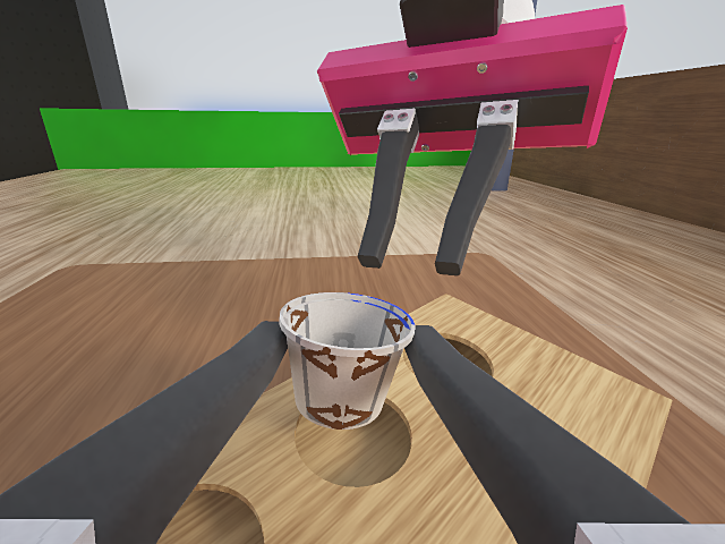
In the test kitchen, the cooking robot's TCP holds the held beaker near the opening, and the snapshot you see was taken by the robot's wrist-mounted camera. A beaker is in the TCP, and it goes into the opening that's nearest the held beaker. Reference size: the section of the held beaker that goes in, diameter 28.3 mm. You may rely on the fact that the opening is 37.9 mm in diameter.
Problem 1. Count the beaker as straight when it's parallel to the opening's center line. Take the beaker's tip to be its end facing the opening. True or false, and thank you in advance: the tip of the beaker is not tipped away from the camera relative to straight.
True
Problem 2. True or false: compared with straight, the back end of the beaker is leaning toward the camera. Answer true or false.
false
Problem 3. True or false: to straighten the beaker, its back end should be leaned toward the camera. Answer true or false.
true
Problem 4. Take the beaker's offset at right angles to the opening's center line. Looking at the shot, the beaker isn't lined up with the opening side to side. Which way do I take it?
Right
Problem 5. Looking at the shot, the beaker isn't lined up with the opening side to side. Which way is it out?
Left
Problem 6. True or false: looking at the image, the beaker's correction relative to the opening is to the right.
True
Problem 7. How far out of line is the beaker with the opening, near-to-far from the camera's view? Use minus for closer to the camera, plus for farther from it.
+5 mm
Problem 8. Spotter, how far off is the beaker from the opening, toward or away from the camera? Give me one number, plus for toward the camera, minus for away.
-5 mm
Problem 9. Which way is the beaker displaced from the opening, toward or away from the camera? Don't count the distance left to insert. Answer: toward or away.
away
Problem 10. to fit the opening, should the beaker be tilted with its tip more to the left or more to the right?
right
